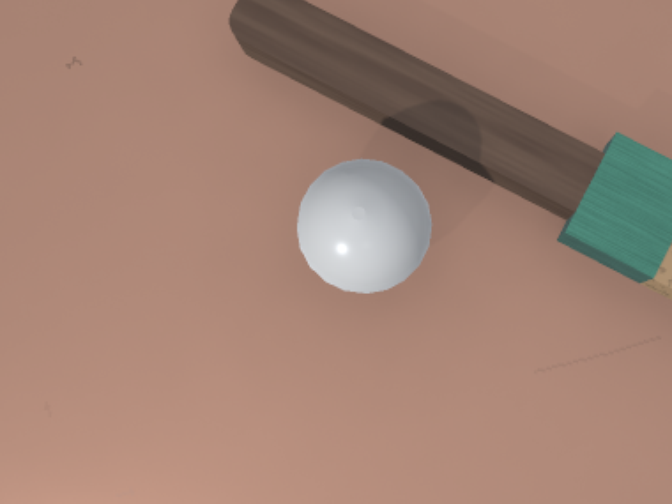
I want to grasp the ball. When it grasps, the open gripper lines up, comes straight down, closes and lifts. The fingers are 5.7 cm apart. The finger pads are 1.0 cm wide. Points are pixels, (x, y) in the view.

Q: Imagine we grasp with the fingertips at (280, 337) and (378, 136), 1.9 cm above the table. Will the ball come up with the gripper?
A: Yes.
